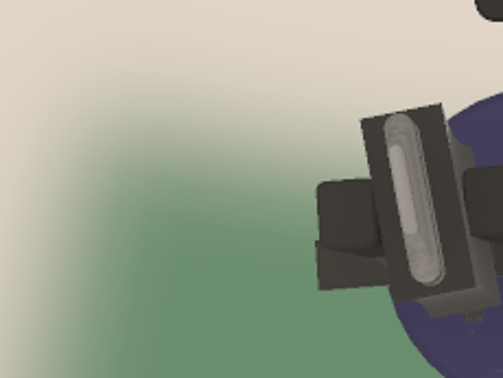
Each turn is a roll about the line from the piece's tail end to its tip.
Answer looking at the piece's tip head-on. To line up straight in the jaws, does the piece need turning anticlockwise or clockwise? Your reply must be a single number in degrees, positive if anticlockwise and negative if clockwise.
-7
